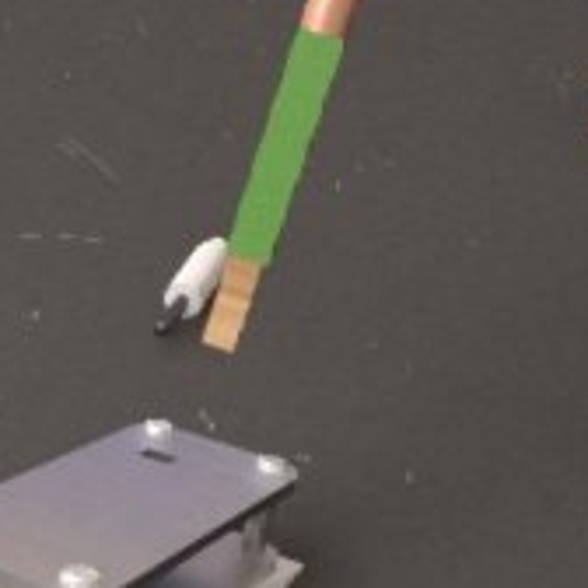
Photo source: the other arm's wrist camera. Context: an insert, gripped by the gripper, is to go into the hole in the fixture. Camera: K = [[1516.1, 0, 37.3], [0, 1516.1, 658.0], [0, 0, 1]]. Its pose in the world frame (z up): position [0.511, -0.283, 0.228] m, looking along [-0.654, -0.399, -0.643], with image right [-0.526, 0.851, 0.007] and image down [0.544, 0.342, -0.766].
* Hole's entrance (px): [158, 456]
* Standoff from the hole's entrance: 23.1 mm
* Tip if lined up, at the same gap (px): [181, 338]
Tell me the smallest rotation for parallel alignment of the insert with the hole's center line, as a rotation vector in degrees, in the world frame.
[7, 0, 2]
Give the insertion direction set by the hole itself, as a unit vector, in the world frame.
[0.26, 0.00, -0.97]
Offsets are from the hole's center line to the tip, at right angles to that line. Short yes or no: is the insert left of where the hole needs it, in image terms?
No
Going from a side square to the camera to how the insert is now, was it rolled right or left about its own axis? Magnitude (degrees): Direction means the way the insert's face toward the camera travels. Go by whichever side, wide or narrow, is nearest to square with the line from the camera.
Unclear from this view: somewhere between 30 degrees left and 21 degrees right. A closer look or another angle would help.
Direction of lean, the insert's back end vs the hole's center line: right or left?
Right
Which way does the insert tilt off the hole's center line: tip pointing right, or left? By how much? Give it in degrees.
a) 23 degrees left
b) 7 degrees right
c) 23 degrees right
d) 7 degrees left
d
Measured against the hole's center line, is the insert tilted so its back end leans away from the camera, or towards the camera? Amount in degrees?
3 degrees towards
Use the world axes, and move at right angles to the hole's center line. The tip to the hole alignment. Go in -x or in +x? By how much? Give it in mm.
3.5 mm +x
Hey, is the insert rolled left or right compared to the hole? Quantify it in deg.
Can't tell exactly from this view: probably between 4 degrees right and 55 degrees right. I'd look again from closer, or from another side.
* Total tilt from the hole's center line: 8 degrees
